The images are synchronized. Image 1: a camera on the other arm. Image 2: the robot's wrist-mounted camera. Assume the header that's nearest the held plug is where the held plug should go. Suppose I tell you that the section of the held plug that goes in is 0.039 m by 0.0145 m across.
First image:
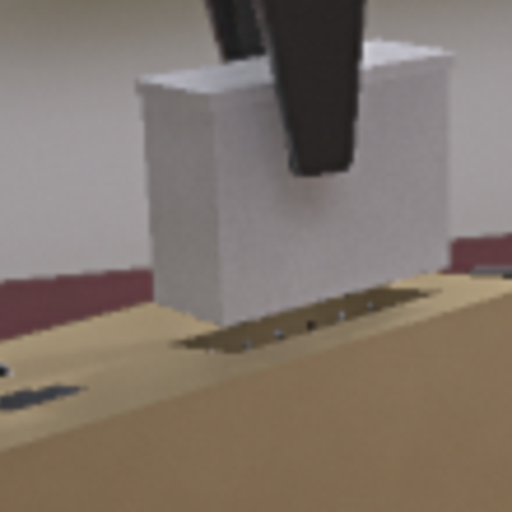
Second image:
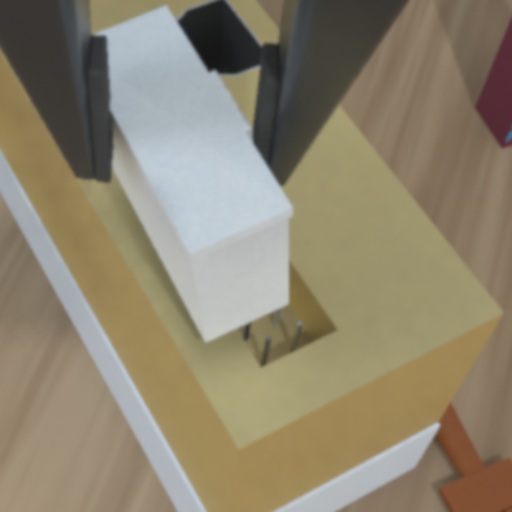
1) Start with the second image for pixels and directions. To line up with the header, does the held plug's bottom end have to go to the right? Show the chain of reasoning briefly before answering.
Bottom at (194, 229), header at (239, 258)
Gap along the axis ≈ 5.8 mm
Pushed straight in, it lands at (193, 249)
Its miss has a component of 46.6 px to the left
Scale that way ≈ 5.89 px/mm
Offset = 46.6 / 5.89 = 7.9 mm
Answer: yes
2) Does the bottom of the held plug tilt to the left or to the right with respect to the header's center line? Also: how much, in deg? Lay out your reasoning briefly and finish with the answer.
Bottom at (194, 229)
20 mm back along its center line: (183, 158)
If it were straight, that would be at (198, 152)
The difference has a component of 14.9 px to the left
At about 6.78 px/mm, that's 14.9 / 6.78 = 2.2 mm
Its top leans asin(2.2 / 20) = 6° that way, so its bottom points to the right
Answer: right, 6°
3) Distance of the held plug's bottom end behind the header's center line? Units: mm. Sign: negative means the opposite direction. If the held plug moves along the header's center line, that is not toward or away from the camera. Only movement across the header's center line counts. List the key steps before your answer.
The second image: bottom at (194, 229), header at (239, 258)
The first image: bottom at (306, 286), header at (308, 317)
Let g be the gap along the axis, d the offset away from the second image's camera, and s the offset to the right in the second image
s ≈ -7.9 mm
In the second image it looks 3.7 mm out along the axis: 0.55 g + 0.84 d + 0.04 s = 3.7
In the first image it looks 4.2 mm out along the axis: 0.98 g - 0.03 d + 0.19 s = 4.2
Solving: g = 5.8 mm, d = 1.0 mm
Answer: 1.0
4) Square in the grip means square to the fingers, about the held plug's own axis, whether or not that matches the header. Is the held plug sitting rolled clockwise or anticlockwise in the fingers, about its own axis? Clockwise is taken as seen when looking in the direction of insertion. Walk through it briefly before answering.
Across its bottom, its midline runs from (154, 247) to (233, 212)
Square in the fingers, that would run from (150, 230) to (238, 228)
So it's rolled about 26° anticlockwise
Answer: anticlockwise
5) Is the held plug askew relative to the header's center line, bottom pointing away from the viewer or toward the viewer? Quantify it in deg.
away, 4°
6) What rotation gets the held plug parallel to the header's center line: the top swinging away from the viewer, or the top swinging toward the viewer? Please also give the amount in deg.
away, 4°
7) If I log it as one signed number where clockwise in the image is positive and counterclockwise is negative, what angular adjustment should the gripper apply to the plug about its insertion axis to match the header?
-4°
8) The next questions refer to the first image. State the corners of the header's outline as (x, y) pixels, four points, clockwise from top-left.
(164, 345), (370, 285), (444, 291), (236, 354)
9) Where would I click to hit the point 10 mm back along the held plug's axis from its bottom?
(304, 212)
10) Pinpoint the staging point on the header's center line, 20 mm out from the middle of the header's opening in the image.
(291, 172)
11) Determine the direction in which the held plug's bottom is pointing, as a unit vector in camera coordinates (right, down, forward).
[0.02, 0.93, 0.36]
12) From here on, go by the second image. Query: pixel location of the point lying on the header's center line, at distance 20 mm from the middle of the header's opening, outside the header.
(248, 186)
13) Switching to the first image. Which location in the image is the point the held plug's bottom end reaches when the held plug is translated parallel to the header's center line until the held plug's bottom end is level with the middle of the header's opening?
(311, 329)
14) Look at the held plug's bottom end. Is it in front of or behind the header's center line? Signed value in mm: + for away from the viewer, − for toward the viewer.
-8.0
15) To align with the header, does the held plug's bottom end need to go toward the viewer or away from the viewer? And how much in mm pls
away, 8.0 mm
